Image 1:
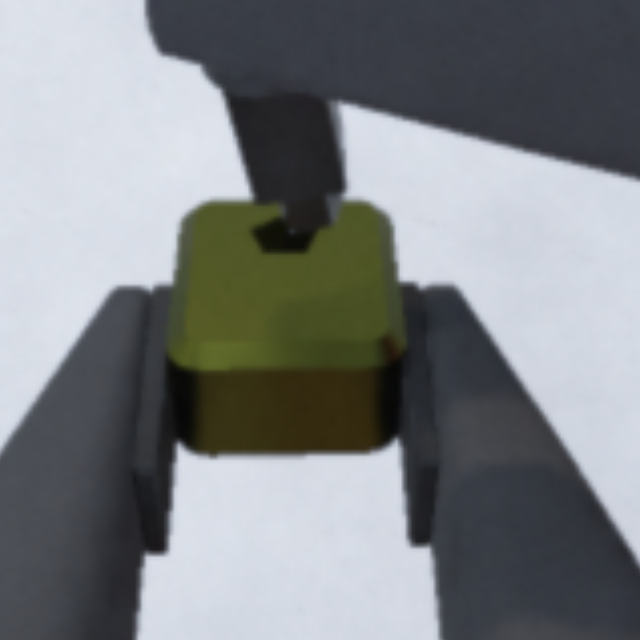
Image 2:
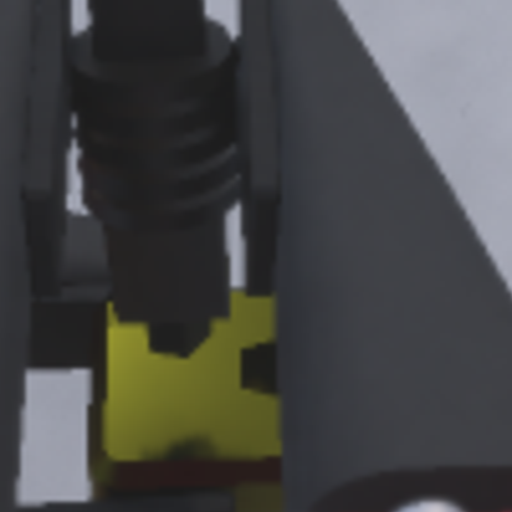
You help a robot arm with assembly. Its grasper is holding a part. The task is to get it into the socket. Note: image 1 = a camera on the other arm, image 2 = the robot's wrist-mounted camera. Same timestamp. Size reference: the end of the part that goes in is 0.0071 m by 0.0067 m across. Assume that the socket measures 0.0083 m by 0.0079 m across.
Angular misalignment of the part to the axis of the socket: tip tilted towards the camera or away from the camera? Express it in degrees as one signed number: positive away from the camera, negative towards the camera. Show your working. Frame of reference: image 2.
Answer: If it were straight, the part would be seen about 34° from end-on
It's seen about 45° from end-on
Its rear end leans 45 - 34 = 11° away from the camera, so its tip points towards the camera
Answer: -11

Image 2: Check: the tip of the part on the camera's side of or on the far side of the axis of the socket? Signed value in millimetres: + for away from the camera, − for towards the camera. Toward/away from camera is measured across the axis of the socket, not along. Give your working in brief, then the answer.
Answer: Image 2: tip at (177, 336), socket at (271, 367)
Image 1: tip at (312, 212), socket at (284, 235)
Let g be the gap along the axis, d the offset away from image 2's camera, and s the offset to the right in image 2
s ≈ -10.4 mm
In image 2 it looks 2.6 mm out along the axis: 0.55 g + 0.84 d + 0.04 s = 2.6
In image 1 it looks 2.4 mm out along the axis: 0.79 g + 0.04 d + 0.61 s = 2.4
Solving: g = 11.3 mm, d = -3.8 mm
Answer: -3.8

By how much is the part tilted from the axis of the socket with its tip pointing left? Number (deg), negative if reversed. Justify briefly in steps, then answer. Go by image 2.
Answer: Tip at (177, 336)
30 mm back along its center line: (156, 110)
If it were straight, that would be at (176, 150)
The difference has a component of 23.4 px left
At about 10.73 px/mm, that's 23.4 / 10.73 = 2.2 mm
Its rear end leans asin(2.2 / 30) = 4° that way, so its tip points right
Answer: -4
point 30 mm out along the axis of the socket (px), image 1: (280, 0)
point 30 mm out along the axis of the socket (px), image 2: (283, 199)
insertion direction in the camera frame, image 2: [-0.07, 0.70, 0.71]
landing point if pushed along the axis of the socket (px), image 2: (178, 393)
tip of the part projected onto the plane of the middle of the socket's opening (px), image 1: (312, 292)

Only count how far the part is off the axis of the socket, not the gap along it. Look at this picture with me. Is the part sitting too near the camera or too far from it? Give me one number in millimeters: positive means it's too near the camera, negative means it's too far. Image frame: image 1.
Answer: +10.6 mm
